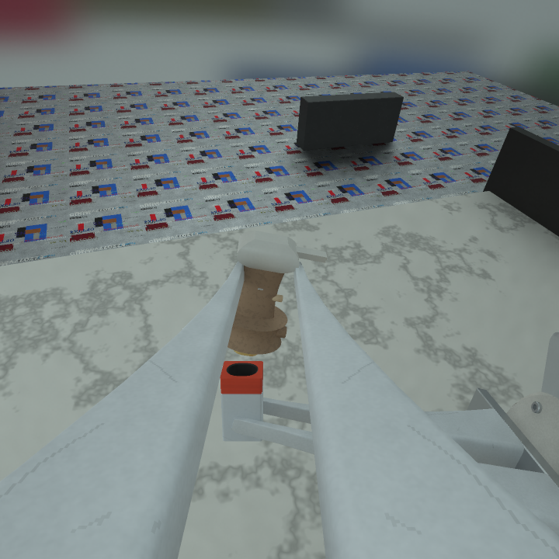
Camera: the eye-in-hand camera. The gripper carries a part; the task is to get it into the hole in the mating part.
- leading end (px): [246, 349]
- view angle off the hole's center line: 60°

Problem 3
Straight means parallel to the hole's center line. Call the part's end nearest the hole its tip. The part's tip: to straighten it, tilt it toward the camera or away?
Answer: Toward, by 13°.

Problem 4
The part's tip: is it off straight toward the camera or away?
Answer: Away, by 13°.
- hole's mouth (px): [242, 369]
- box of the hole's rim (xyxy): [227, 363, 257, 375]

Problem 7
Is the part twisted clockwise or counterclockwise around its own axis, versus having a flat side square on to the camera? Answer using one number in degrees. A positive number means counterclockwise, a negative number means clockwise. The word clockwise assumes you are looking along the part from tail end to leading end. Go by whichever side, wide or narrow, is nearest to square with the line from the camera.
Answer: 6
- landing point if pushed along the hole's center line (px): [246, 381]
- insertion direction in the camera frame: [-0.01, 0.95, 0.31]

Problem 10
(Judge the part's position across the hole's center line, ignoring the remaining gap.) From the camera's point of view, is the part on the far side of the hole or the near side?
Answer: The near side

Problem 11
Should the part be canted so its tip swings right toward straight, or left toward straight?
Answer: Right

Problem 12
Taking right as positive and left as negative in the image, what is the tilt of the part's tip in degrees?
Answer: -11°

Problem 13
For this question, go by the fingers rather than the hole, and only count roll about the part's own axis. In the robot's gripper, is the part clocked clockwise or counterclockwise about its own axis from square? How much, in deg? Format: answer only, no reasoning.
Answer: 1° counterclockwise
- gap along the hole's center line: 13 mm
